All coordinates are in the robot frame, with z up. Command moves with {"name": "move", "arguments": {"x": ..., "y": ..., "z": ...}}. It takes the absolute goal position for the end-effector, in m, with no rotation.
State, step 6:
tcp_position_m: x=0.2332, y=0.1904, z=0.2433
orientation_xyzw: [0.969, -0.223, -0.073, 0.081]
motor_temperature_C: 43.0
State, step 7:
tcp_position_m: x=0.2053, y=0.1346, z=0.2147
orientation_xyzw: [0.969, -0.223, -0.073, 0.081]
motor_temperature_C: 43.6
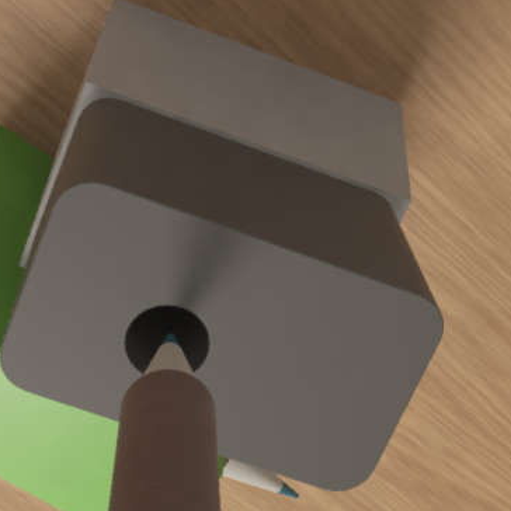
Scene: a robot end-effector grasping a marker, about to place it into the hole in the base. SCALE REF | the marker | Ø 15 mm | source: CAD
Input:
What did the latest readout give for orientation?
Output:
[0.969, -0.223, -0.073, 0.081]

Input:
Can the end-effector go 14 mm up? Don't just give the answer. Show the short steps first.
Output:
Now at x=0.2053, y=0.1346, z=0.2147
Move by x=0.0000, y=0.0000, z=0.0140
x: 0.2053 + 0.0000 = 0.2053
y: 0.1346 + 0.0000 = 0.1346
z: 0.2147 + 0.0140 = 0.2287
Answer: {"name": "move", "arguments": {"x": 0.2053, "y": 0.1346, "z": 0.2287}}

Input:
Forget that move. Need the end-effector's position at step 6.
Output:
x=0.2332, y=0.1904, z=0.2433
